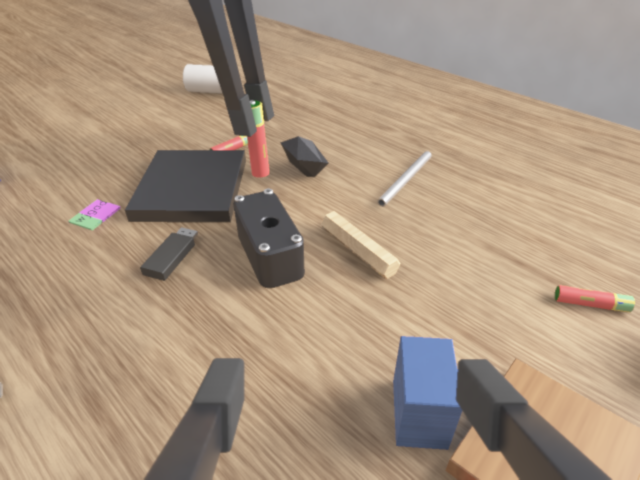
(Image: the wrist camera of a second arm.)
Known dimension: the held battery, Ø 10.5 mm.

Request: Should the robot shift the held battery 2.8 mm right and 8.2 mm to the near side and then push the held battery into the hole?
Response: Not yet. That move goes the wrong way. Shift the held battery 2.8 mm right and 8.2 mm to the far side. Then guide it straight in.
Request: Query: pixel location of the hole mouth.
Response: (269, 221)
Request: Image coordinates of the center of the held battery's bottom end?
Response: (260, 173)
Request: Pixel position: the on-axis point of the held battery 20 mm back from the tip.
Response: (256, 143)
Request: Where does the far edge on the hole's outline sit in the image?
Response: (269, 216)
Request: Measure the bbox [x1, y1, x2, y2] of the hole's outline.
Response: [261, 216, 278, 227]
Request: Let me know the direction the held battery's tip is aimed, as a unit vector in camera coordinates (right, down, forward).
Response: [0.03, 0.77, 0.63]
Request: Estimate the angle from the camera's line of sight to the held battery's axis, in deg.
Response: 60
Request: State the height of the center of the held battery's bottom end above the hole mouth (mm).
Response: 44.0
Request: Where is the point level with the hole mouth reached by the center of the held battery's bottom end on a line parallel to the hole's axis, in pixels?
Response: (266, 229)
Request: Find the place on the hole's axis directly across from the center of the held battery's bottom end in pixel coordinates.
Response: (264, 166)
